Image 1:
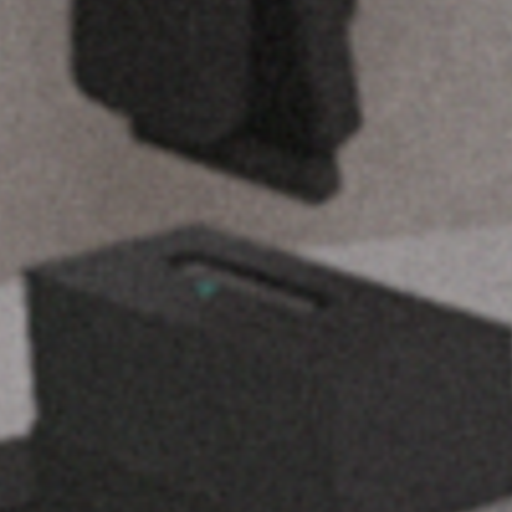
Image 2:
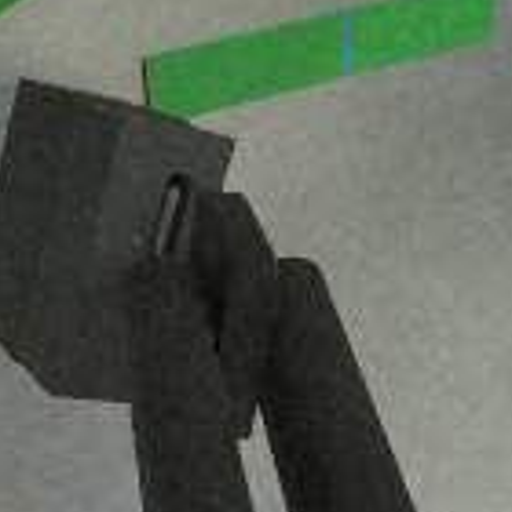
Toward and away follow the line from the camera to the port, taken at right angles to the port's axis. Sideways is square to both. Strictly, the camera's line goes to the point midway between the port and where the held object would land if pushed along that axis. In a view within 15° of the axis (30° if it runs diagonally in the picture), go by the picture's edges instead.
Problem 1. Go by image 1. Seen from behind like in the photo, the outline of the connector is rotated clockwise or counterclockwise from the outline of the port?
counterclockwise
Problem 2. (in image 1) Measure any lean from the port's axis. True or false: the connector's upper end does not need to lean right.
false
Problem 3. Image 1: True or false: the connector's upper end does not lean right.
true
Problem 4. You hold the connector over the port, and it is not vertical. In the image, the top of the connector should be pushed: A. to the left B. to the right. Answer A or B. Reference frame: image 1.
B
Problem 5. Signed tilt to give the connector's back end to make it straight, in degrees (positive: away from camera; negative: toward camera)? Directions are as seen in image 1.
+21°
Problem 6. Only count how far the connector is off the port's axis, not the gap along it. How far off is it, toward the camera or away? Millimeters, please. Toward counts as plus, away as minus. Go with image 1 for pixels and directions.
-1.4 mm
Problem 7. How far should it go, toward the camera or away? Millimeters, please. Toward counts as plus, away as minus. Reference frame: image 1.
+1.4 mm
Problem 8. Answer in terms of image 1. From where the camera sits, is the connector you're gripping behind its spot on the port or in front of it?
Behind
